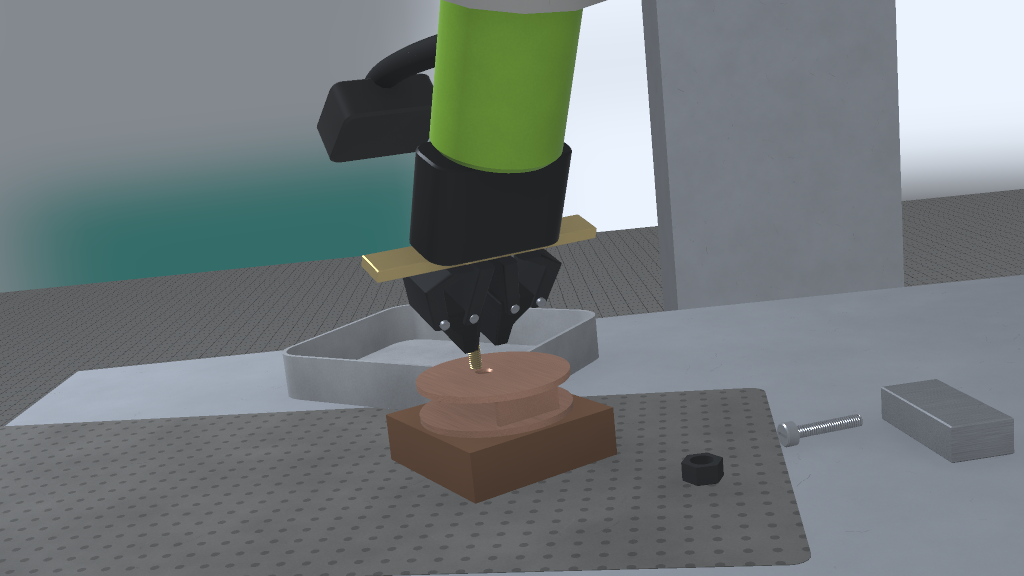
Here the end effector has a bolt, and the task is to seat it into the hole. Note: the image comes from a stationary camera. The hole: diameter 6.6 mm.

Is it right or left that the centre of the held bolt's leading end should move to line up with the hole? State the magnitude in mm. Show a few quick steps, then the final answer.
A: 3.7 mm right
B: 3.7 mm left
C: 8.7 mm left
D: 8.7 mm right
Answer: Leading end at (476, 367), hole at (484, 371)
Gap along the axis ≈ 1.9 mm
Pushed straight in, it lands at (476, 371)
Its miss has a component of 7.7 px left
Scale that way ≈ 2.08 px/mm
Offset = 7.7 / 2.08 = 3.7 mm
Answer: A
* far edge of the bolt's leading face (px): (475, 366)
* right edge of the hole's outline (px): (491, 370)
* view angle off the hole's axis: 74°
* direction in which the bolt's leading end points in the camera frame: [0.09, 0.98, 0.18]
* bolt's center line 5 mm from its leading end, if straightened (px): (475, 357)
